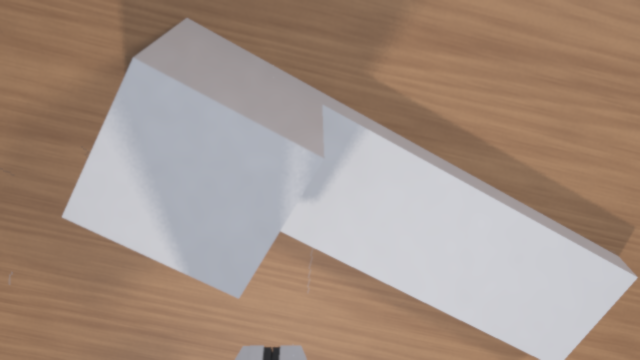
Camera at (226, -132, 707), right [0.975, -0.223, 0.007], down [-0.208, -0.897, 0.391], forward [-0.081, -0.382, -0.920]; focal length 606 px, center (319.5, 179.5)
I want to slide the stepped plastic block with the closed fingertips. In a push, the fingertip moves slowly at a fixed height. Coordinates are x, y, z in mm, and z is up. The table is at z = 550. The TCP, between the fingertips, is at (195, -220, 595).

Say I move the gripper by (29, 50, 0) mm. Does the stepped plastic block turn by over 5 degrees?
No
